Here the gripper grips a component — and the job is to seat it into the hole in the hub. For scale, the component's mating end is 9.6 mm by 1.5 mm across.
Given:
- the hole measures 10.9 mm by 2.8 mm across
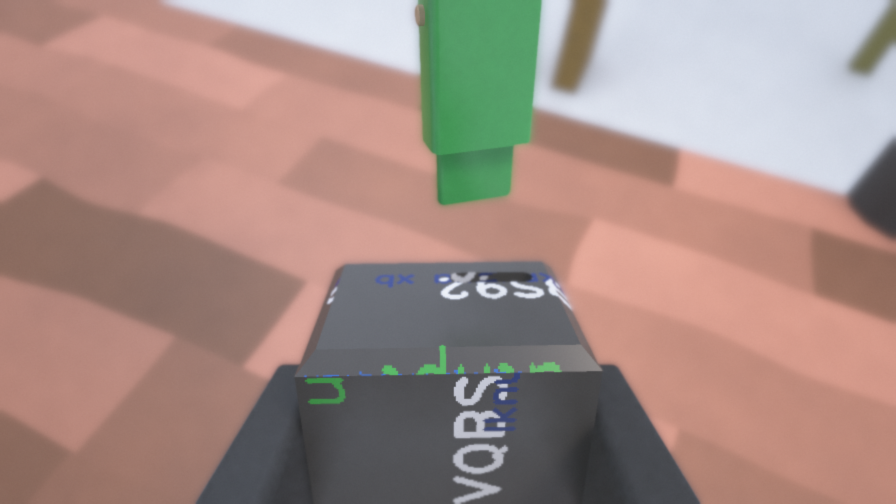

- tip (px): (474, 198)
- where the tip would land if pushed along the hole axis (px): (472, 277)
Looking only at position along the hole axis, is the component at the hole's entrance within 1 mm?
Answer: no
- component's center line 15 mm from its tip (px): (477, 72)
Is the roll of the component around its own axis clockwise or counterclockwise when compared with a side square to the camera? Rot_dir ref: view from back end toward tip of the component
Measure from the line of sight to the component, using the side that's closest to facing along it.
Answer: counterclockwise
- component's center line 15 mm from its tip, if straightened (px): (477, 68)
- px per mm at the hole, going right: 7.7
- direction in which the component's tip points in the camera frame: [0.00, 0.84, 0.55]
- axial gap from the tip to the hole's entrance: 10.8 mm
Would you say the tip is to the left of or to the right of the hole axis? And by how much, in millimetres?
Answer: left, 2.4 mm
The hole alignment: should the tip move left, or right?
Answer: right
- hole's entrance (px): (491, 277)
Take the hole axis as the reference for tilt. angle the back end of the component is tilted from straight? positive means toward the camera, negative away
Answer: +8.9°
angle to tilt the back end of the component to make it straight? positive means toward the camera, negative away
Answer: -8.9°
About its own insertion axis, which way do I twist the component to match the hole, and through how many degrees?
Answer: Clockwise, through 15.6 degrees.
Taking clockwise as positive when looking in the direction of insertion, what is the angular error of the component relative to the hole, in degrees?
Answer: -15.6°
